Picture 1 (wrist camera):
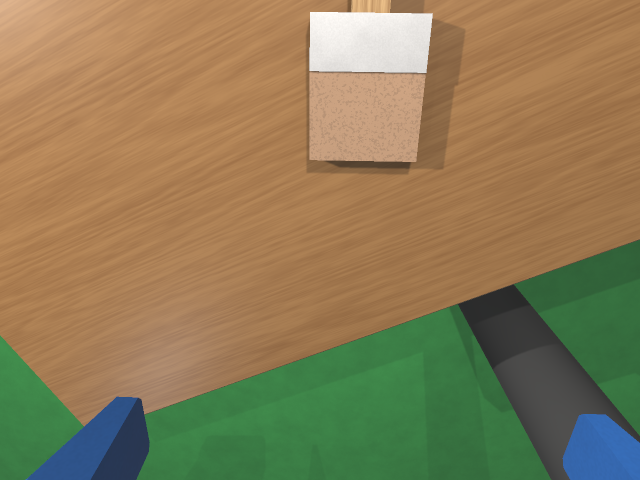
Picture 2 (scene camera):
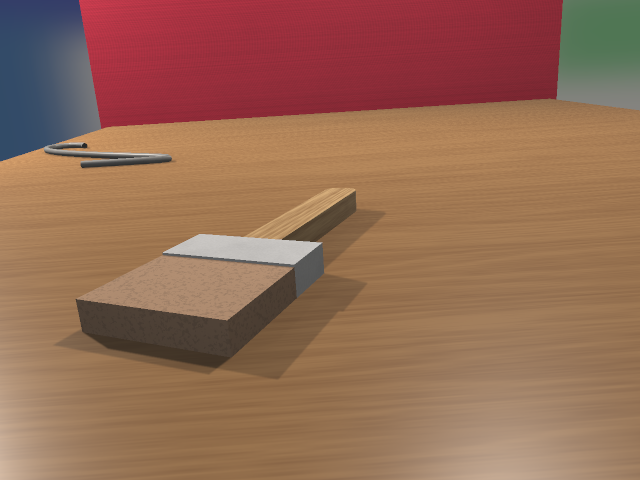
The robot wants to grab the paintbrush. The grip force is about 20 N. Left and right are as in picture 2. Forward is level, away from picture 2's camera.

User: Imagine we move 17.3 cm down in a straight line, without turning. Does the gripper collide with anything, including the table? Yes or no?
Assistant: Yes
